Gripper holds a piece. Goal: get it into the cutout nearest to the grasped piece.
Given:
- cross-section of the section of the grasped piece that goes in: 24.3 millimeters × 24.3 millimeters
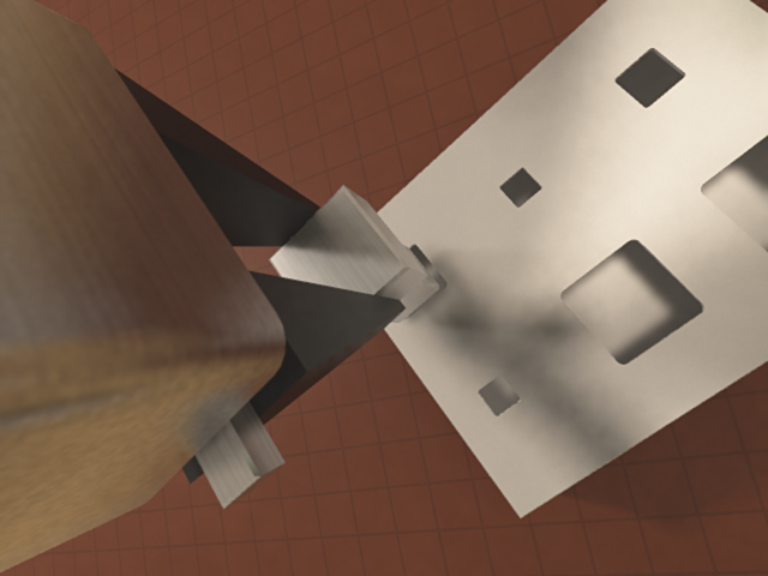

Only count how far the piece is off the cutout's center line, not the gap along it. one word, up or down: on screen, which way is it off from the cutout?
down
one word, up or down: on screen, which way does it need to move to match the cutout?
up
